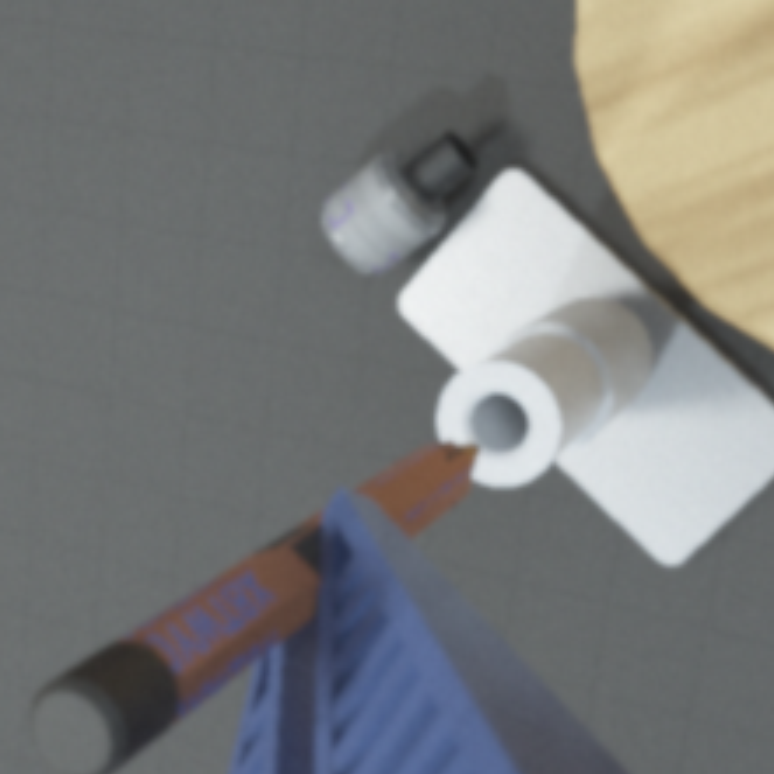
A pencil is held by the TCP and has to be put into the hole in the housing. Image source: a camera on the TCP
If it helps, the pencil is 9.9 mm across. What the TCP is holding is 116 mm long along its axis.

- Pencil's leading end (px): (477, 447)
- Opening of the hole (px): (498, 424)
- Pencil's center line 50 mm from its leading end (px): (357, 531)
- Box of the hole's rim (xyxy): [468, 393, 528, 454]
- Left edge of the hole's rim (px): (467, 421)
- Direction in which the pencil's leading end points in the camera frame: [0.39, -0.22, 0.89]
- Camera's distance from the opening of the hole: 26.2 cm
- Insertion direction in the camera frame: [0.40, -0.23, 0.89]
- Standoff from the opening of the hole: 29 mm
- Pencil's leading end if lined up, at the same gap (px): (444, 462)
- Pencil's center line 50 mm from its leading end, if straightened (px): (354, 537)
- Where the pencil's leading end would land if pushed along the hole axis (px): (529, 409)
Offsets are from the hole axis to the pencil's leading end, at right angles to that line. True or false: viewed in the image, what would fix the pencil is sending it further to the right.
False
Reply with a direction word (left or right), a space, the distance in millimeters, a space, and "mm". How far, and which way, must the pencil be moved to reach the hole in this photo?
left 6 mm
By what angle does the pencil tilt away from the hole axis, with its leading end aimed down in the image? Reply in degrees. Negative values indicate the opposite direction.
1
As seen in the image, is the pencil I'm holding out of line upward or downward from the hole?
upward
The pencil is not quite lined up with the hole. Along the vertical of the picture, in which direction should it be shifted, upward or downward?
Downward
